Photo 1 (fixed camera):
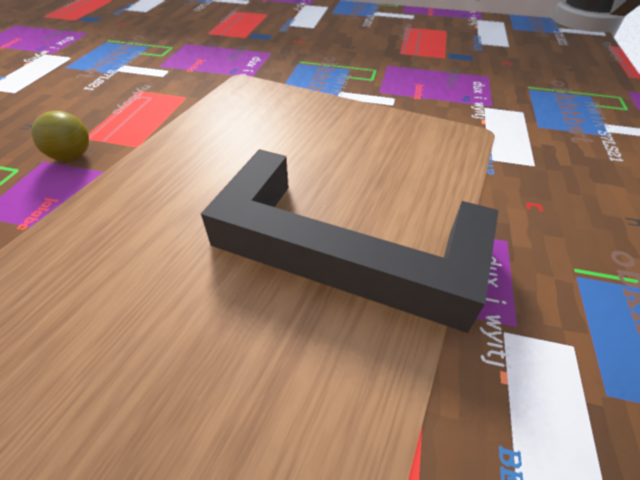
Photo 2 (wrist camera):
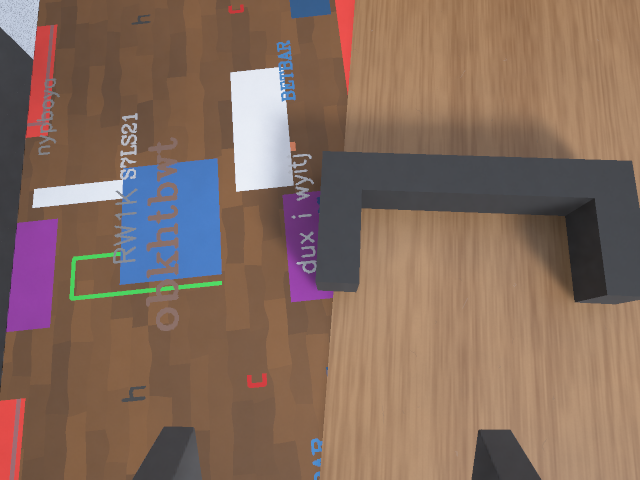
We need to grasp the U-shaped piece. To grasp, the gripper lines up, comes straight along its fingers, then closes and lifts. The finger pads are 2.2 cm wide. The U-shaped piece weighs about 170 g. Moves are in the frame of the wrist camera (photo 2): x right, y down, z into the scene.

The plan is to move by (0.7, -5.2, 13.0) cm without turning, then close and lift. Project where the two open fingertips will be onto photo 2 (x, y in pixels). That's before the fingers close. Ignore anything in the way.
(278, 247) and (400, 246)

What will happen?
It's held firmly, and lifts cleanly.
